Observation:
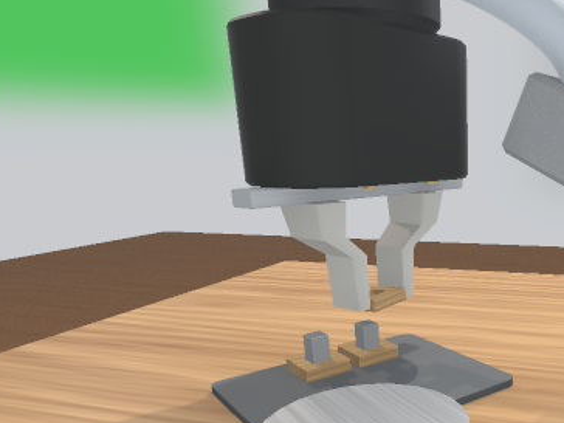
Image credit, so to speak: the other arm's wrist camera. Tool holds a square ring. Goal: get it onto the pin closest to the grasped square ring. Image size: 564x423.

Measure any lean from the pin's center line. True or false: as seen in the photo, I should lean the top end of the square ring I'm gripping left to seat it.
False
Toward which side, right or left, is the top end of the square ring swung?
left
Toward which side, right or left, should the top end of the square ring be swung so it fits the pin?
right
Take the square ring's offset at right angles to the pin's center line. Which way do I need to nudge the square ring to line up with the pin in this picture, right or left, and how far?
Left, 4.4 mm
